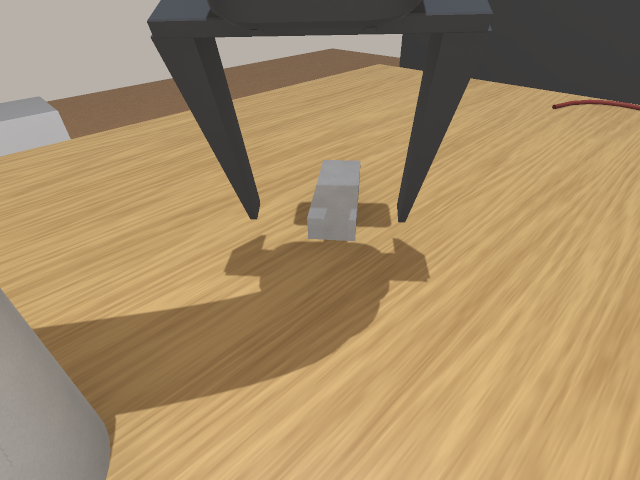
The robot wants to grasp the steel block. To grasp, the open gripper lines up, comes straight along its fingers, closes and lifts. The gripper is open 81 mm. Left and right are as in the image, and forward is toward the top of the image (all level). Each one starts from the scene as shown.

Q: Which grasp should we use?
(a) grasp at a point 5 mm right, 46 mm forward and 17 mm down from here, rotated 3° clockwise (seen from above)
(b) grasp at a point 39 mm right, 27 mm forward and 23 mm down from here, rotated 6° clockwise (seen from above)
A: (a)

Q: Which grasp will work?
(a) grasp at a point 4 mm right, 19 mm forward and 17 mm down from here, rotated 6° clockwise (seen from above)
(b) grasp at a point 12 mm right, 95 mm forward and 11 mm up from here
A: (a)

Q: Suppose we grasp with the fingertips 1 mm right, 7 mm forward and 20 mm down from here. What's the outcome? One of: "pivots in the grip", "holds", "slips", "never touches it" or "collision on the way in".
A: holds
